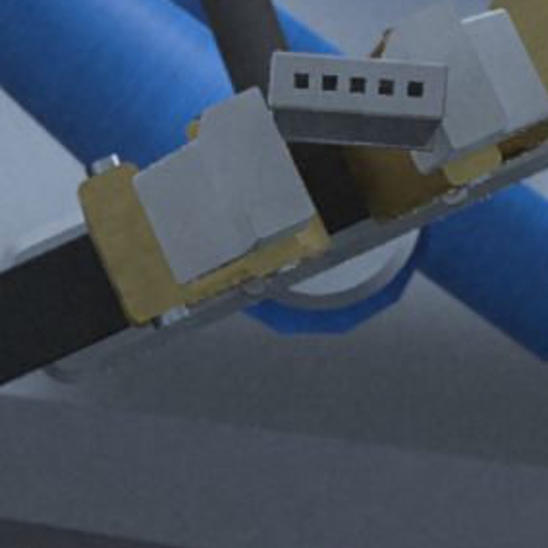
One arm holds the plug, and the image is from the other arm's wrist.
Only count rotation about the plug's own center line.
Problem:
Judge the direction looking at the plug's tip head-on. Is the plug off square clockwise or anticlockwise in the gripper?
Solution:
Clockwise
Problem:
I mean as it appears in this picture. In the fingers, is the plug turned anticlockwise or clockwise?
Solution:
Clockwise
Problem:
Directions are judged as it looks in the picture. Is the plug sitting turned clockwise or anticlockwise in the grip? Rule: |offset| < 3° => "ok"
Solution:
Clockwise
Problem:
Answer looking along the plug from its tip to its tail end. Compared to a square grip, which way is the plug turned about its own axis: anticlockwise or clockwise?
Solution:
Clockwise
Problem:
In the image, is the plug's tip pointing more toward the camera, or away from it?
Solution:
Toward
